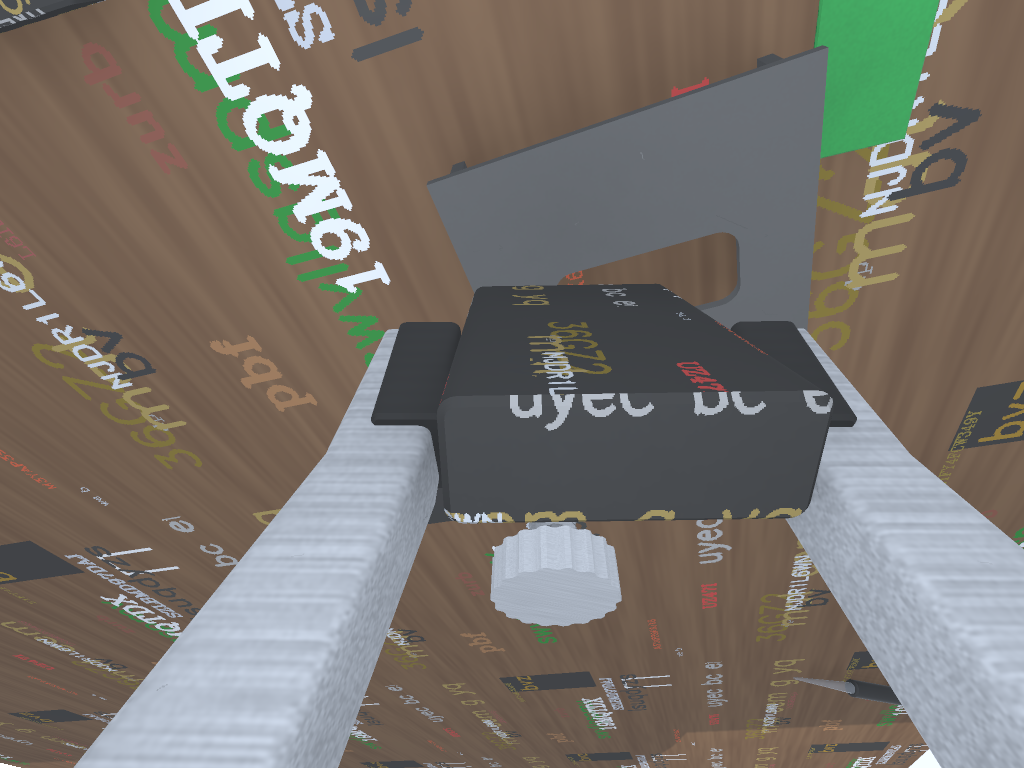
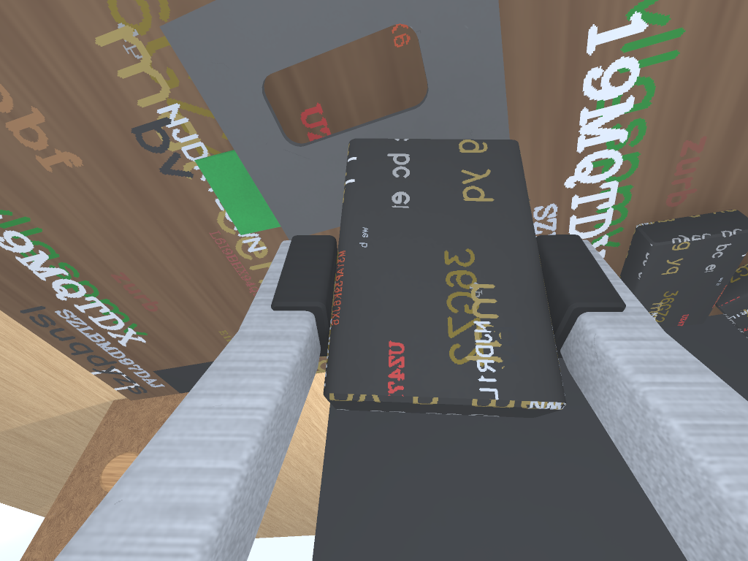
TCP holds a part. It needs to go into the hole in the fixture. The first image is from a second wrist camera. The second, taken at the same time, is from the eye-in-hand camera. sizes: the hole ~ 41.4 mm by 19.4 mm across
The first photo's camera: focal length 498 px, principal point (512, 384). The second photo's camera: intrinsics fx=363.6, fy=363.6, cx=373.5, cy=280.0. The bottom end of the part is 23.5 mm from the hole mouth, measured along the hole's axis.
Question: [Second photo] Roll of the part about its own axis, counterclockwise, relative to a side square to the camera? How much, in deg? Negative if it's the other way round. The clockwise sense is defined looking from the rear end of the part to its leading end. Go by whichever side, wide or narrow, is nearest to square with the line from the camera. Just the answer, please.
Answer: -8
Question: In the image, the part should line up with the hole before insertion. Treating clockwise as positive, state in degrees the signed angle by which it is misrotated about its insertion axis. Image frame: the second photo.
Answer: +18°
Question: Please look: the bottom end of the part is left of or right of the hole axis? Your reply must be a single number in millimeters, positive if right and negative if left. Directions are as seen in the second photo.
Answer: 20
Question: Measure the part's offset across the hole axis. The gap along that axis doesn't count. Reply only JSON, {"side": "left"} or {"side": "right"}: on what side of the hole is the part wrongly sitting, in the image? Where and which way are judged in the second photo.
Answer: {"side": "right"}
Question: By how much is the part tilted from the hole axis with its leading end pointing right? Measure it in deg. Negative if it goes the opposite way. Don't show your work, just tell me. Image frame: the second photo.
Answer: 2
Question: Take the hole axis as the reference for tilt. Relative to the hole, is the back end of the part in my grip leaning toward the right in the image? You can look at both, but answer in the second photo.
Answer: No
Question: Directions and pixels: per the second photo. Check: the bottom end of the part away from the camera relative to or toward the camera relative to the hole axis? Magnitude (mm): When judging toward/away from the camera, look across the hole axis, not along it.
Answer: away, 8 mm
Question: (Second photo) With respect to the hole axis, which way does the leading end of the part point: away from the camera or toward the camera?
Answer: toward
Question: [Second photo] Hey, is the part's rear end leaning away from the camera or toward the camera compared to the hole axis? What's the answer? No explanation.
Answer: away
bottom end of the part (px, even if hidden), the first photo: (568, 320)
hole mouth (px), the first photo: (647, 289)
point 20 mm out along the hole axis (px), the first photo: (664, 341)
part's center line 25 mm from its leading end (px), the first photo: (588, 363)
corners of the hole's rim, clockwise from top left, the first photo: (551, 278), (738, 226), (740, 300), (571, 342)
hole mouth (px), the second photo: (344, 91)
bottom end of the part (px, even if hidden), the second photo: (430, 160)
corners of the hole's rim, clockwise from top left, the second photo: (254, 80), (413, 17), (431, 103), (290, 150)
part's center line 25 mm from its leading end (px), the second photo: (433, 257)
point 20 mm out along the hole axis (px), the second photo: (337, 119)
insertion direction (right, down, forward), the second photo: [0.02, -0.68, 0.73]
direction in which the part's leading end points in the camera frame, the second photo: [0.04, -0.90, 0.44]
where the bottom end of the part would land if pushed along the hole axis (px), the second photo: (421, 122)
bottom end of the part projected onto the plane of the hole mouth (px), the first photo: (562, 259)
